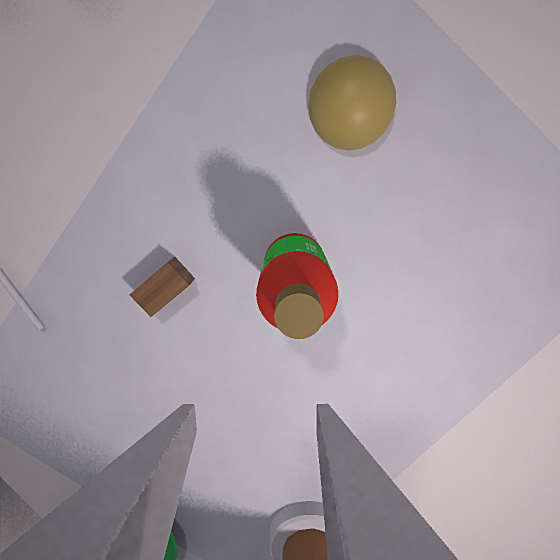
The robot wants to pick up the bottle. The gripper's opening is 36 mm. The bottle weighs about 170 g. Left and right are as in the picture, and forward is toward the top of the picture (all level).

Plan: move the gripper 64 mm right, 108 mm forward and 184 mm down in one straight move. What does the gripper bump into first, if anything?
Nothing

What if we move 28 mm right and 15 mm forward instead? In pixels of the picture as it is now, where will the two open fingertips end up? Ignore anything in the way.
[290, 373] and [416, 373]

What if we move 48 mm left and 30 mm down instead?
[87, 366] and [182, 365]

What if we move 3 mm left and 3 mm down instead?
[188, 410] and [305, 410]
